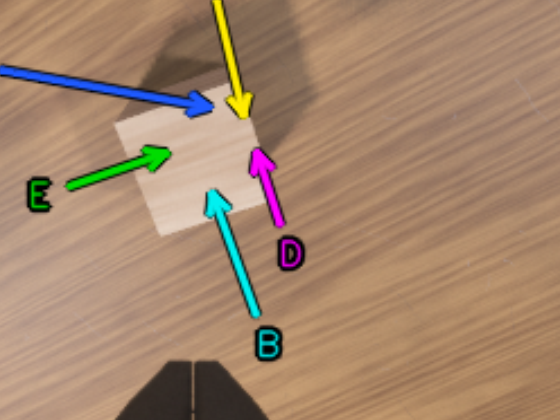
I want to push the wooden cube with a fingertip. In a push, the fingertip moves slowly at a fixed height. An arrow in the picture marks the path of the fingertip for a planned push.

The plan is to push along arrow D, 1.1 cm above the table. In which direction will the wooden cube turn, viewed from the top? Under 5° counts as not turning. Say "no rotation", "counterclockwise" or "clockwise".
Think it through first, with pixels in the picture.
The push goes from (279, 223) to (257, 152).
In the picture, it goes mostly up.
The center of mass is at (197, 146). Projected to the push's height, it's at (197, 141).
The push's line passes right of the center of mass.
Pushing up, right of the center of mass, turns it counterclockwise.
Answer: counterclockwise
